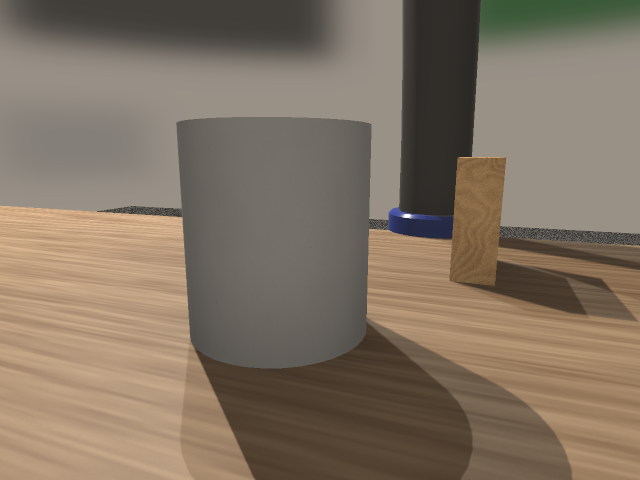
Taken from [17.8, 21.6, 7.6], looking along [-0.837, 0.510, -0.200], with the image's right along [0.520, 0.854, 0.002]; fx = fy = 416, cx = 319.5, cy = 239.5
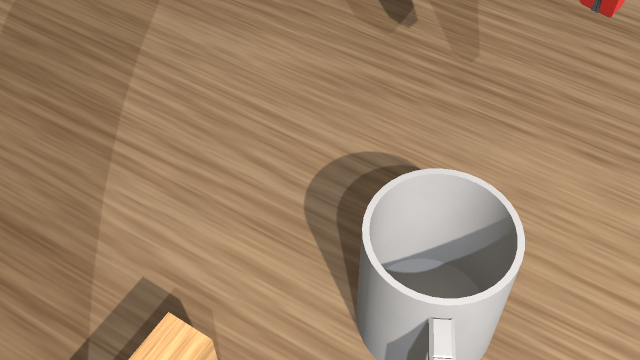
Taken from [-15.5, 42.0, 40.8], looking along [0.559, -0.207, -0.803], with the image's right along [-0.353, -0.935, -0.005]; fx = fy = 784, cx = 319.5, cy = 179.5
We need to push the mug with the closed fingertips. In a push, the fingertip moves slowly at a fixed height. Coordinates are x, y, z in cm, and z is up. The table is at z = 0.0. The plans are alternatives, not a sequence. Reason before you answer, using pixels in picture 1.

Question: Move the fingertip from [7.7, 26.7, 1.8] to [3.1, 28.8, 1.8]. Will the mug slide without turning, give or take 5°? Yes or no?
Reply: Center of mass: [278, 241]
Path: [289, 357] to [283, 298]
Looking along the push, its line passes 0.2 cm right of the center of mass.
That leaves almost no lever to turn it.
Answer: Yes

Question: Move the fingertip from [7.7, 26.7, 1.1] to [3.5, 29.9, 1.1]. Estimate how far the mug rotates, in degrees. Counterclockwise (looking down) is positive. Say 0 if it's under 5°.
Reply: Center of mass: [278, 241]
Path: [288, 378] to [312, 312]
Looking along the push, its line passes 1.8 cm right of the center of mass.
Pushing on the right turns it counterclockwise.
Answer: 22
